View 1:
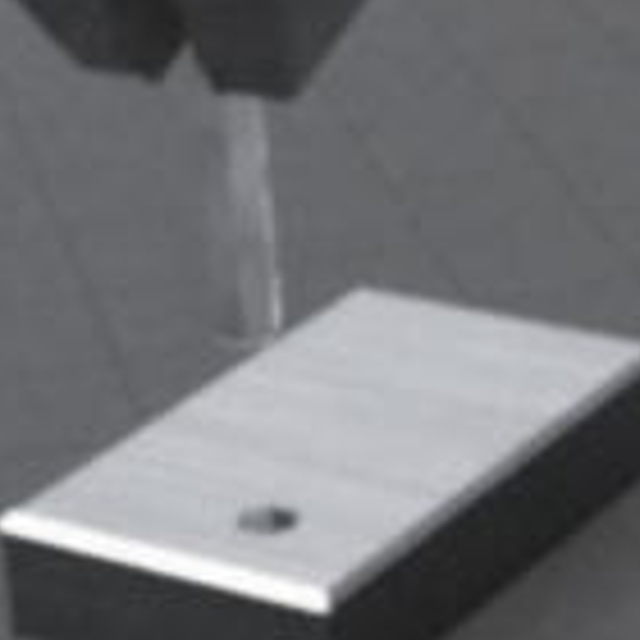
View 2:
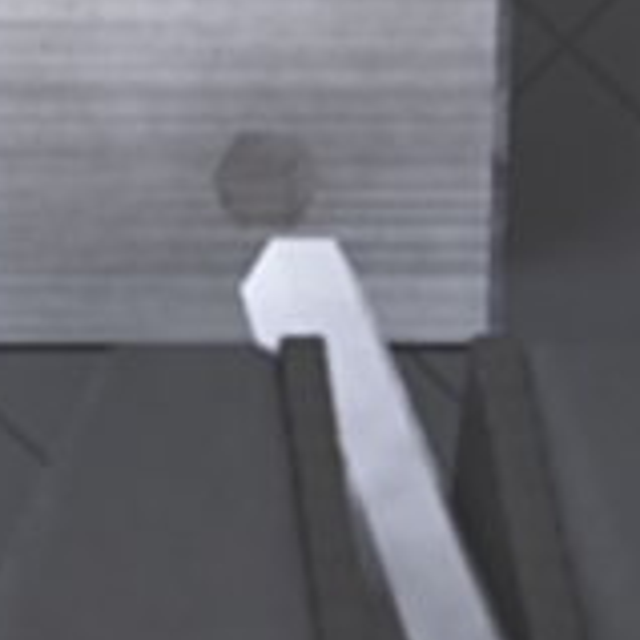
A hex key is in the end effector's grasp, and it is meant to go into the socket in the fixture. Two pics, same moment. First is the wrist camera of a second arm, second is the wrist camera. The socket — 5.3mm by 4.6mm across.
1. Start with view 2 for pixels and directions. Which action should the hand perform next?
It's lined up and straight, so slide it straight in.
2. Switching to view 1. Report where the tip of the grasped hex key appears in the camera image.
(249, 335)
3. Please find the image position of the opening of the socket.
(267, 520)
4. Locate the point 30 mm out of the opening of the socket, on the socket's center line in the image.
(233, 142)
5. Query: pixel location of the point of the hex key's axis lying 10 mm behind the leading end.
(238, 207)
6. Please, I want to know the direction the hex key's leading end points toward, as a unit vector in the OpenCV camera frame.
[0.08, 0.92, 0.39]
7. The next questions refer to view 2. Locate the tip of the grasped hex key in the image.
(301, 286)
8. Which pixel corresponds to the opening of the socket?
(267, 180)
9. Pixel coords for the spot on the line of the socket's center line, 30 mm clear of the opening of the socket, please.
(353, 422)
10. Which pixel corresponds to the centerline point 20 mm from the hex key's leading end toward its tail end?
(368, 475)
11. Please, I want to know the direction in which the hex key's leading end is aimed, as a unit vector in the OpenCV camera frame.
[0.00, -0.17, 0.98]
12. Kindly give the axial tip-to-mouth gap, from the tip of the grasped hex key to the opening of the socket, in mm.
14.9
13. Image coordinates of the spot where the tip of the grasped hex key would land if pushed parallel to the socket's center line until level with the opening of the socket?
(263, 180)
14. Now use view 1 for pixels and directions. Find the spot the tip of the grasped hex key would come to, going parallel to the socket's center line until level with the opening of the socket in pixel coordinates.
(266, 520)
